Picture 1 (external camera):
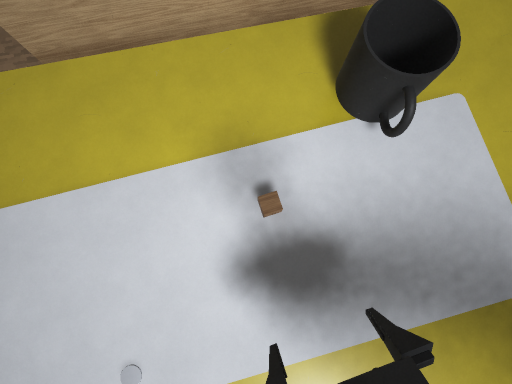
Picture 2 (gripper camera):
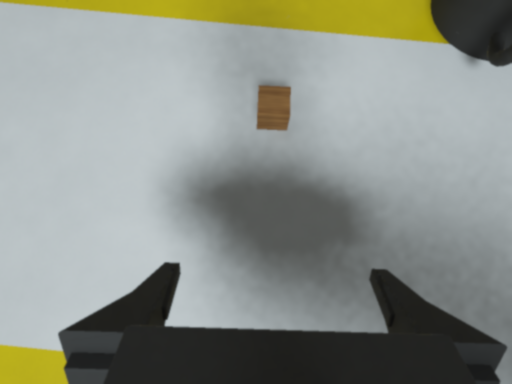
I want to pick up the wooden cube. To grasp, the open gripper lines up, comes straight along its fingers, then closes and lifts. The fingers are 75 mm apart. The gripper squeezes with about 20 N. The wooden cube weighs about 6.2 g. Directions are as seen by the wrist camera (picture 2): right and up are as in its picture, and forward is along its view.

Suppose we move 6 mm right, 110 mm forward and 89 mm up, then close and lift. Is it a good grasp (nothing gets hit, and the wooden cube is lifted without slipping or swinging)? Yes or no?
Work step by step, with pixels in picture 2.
Open fingertips: (222, 107) and (329, 110)
Their height above the table: 10 mm
Way in: clear.
The fingers overlap it by 16 mm from their tips.
Width at the pads: 21 mm
Once gripped, the pads press on it head-on.
Weight: about 6.2 g
Center of mass: (273, 108)
The pads can hold that.
Answer: Yes
